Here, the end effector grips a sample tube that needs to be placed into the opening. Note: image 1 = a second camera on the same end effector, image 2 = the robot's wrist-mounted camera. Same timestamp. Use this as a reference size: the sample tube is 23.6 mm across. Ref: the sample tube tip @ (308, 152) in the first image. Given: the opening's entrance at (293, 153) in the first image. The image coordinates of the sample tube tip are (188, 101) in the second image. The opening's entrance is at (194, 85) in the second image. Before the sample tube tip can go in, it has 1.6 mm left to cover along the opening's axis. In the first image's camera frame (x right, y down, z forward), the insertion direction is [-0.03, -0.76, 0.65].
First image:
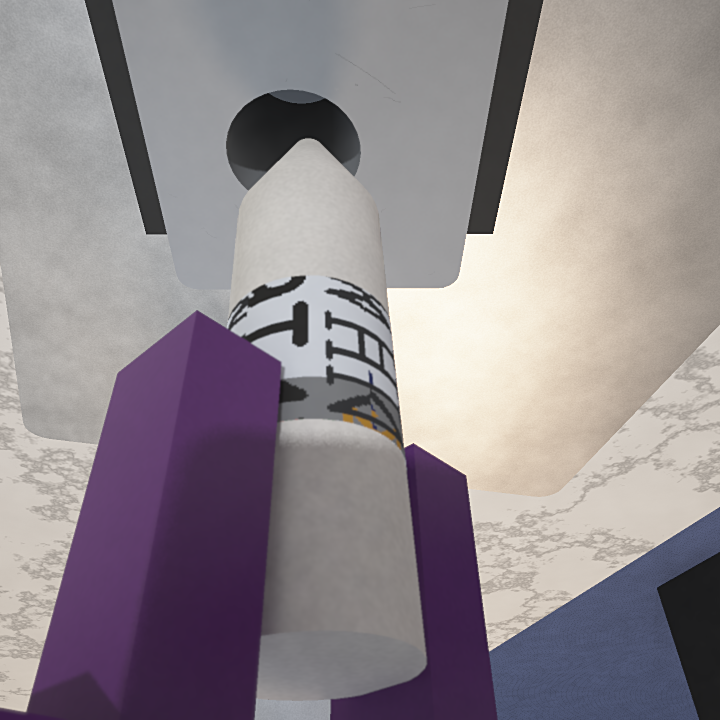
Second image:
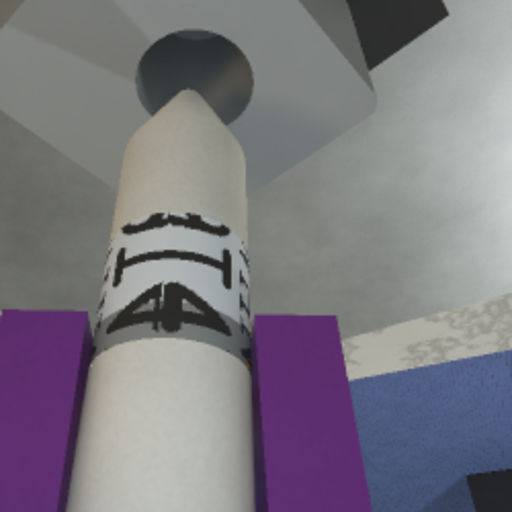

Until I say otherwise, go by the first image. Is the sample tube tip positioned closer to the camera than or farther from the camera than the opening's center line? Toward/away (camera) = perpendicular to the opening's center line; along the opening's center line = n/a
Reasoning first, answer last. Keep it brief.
The first image: tip at (308, 152), opening at (293, 153)
The second image: tip at (188, 101), opening at (194, 85)
Let g be the gap along the axis, d the offset away from the first image's camera, and s the offset to the right in the first image
s ≈ 2.8 mm
In the first image it looks -0.4 mm out along the axis: 0.54 g + 0.84 d - 0.02 s = -0.4
In the second image it looks 3.3 mm out along the axis: 0.55 g - 0.63 d + 0.55 s = 3.3
Solving: g = 1.6 mm, d = -1.4 mm
=> closer
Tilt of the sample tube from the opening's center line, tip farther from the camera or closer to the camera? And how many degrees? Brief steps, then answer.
If it were straight, the sample tube would be seen about 33° from end-on
It's seen about 34° from end-on
Its tail end leans 34 - 33 = 1° farther from the camera, so its tip points closer to the camera
=> closer, 1°
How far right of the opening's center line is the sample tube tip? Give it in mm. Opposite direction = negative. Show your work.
Tip at (308, 152), opening at (293, 153)
Gap along the axis ≈ 1.6 mm
Pushed straight in, it lands at (308, 147)
Its miss has a component of 14.8 px right
Scale that way ≈ 5.32 px/mm
Offset = 14.8 / 5.32 = 2.8 mm
=> 2.8
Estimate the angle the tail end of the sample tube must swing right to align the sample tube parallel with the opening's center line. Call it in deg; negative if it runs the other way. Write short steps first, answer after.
Tip at (308, 152)
50 mm back along its center line: (309, 357)
If it were straight, that would be at (303, 352)
The difference has a component of 6.6 px right
At about 7.15 px/mm, that's 6.6 / 7.15 = 0.9 mm
Its tail end leans asin(0.9 / 50) = 1° that way, so its tip points left
=> -1
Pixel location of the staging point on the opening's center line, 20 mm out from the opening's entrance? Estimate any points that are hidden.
(290, 218)
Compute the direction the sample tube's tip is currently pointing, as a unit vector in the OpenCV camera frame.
[-0.05, -0.77, 0.64]
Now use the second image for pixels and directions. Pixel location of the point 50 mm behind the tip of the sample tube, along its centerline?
(177, 281)
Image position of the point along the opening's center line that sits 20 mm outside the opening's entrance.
(193, 145)
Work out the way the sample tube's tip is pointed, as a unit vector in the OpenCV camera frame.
[0.01, -0.78, 0.62]
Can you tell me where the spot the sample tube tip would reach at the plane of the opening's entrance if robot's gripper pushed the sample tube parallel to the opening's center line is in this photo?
(189, 97)
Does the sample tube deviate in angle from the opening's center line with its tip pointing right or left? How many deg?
right, 1°
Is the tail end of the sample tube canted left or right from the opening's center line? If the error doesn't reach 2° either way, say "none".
none
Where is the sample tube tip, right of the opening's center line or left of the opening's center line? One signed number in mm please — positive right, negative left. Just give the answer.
-1.2
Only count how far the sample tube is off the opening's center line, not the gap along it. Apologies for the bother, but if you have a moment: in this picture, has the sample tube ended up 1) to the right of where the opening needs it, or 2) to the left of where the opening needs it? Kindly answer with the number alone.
2
